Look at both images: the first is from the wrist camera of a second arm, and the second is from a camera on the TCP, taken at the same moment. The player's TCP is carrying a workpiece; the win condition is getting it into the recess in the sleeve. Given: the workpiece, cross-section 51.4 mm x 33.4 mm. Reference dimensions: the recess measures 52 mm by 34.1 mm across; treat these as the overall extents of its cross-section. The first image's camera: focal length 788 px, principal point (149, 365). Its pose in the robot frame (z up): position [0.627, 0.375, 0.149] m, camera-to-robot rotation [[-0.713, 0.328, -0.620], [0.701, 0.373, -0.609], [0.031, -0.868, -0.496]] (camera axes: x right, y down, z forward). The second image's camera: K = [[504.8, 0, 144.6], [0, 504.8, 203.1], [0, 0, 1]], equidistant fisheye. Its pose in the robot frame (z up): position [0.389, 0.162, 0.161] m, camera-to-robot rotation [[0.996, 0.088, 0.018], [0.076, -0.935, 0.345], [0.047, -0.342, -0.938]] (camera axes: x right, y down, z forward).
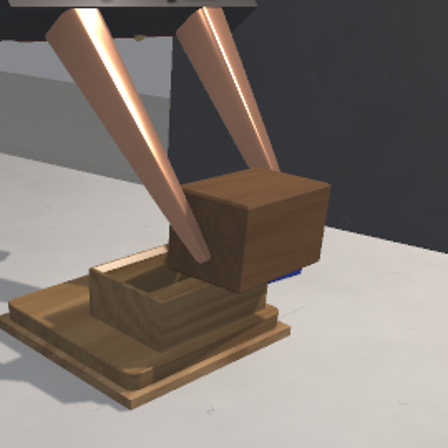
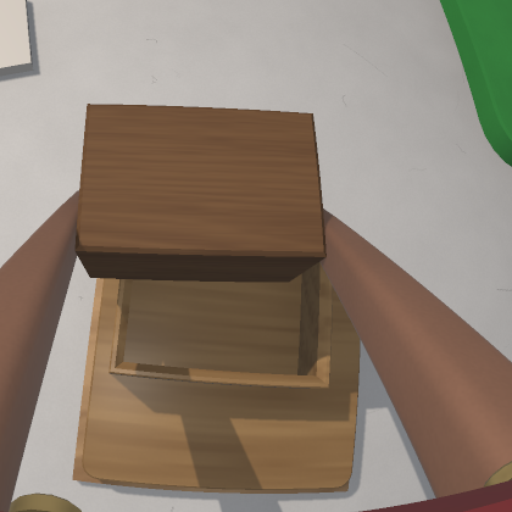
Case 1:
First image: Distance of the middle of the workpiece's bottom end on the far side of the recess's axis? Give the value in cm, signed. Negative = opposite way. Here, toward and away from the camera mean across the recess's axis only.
-0.49
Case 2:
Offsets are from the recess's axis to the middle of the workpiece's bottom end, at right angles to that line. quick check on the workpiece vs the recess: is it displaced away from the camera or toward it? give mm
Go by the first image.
toward the camera, 4.9 mm
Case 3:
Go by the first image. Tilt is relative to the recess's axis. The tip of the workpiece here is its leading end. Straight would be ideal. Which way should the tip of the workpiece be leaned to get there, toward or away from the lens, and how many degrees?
Away from the lens, 3°
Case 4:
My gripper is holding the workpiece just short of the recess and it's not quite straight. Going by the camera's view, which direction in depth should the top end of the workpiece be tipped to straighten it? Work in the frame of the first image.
Toward the camera
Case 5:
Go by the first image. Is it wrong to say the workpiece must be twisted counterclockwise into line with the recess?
Yes
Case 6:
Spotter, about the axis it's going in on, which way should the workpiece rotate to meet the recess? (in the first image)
Clockwise
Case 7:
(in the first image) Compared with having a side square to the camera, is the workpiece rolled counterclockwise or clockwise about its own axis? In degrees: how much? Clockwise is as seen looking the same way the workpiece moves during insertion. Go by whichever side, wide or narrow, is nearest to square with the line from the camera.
clockwise, 35°
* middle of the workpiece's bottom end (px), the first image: (244, 266)
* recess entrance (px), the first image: (181, 265)
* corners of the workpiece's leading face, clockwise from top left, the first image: (170, 269), (250, 242), (316, 262), (238, 293)
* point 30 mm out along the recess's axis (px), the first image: (185, 189)
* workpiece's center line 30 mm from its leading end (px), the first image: (253, 187)
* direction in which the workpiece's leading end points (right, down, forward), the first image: [-0.05, 0.89, 0.45]
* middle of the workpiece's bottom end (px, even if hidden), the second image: (191, 219)
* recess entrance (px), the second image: (229, 306)
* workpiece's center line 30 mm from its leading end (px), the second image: (203, 176)
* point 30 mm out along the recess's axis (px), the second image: (260, 284)
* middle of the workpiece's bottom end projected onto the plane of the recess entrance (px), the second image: (189, 223)
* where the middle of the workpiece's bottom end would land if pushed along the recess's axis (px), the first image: (244, 274)
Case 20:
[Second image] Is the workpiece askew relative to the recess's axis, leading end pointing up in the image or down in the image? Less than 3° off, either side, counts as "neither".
neither
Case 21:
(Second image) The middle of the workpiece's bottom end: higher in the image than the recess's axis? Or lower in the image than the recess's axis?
higher
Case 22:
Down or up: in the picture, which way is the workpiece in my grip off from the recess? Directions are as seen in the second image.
up
